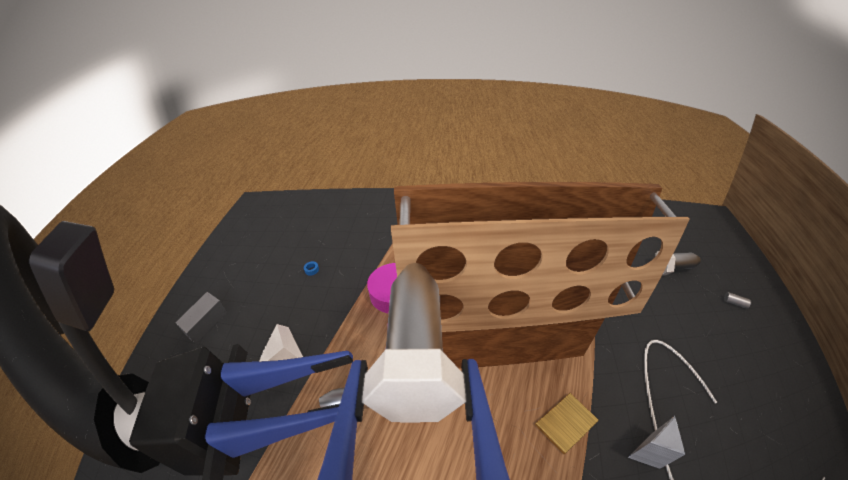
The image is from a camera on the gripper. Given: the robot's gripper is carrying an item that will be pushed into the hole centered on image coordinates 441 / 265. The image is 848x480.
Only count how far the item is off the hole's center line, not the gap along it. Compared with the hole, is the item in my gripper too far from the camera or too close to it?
It's too close to the camera.

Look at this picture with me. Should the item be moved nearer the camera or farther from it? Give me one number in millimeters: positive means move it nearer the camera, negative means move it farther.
-1.9 mm

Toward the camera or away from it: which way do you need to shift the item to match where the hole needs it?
Away

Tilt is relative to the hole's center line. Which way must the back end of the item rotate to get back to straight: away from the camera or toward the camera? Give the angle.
Away from the camera, 5.3°

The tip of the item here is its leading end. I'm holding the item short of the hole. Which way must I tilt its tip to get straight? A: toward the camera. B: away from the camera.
A

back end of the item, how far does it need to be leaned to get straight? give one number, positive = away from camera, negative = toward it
+5.3°

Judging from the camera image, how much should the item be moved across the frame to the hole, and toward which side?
12.6 mm toward the right

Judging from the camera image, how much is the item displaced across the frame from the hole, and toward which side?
12.6 mm toward the left

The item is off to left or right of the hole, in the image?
Left
